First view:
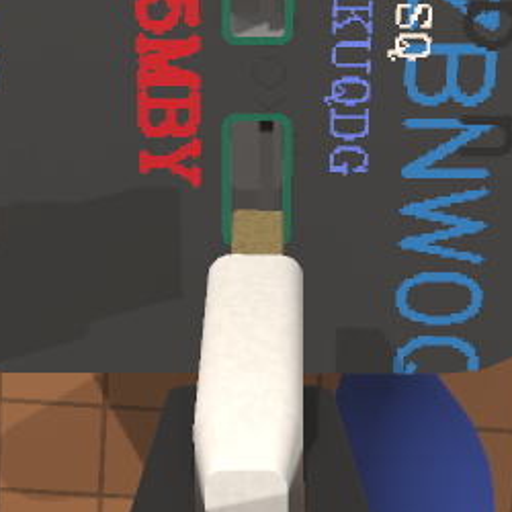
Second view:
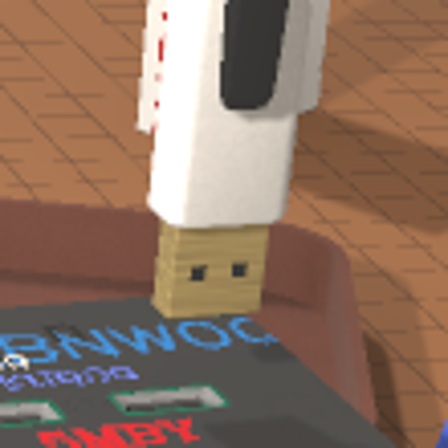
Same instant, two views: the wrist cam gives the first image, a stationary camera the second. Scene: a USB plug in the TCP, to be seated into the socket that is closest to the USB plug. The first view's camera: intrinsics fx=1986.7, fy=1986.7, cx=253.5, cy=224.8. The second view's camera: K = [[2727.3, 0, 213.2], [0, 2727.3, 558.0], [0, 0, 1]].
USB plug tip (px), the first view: [258, 268]
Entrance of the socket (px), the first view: [256, 181]
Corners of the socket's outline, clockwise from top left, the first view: [230, 120], [283, 121], [282, 240], [230, 239]
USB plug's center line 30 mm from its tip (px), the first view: [250, 440]
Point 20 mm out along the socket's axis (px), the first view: [257, 275]
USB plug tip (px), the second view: [205, 309]
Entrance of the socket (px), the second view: [169, 400]
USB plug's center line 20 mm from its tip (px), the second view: [224, 147]
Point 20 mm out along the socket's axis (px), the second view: [184, 241]
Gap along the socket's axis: 11.2 mm
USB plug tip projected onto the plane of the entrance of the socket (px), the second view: [197, 396]
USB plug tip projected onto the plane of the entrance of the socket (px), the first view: [258, 216]
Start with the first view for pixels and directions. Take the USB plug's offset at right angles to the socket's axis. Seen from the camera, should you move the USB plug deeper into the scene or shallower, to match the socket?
Shallower
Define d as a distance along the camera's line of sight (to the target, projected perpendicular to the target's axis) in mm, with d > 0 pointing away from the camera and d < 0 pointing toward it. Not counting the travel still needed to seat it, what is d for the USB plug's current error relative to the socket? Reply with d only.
3.7
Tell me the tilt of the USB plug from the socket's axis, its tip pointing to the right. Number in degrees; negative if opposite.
1
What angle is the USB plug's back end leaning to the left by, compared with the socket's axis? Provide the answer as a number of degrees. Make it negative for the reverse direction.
1
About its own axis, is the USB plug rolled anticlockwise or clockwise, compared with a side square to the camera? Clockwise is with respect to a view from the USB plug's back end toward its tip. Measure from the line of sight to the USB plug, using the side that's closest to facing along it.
Anticlockwise
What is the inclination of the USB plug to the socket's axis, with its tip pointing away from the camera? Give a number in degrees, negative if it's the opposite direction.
0
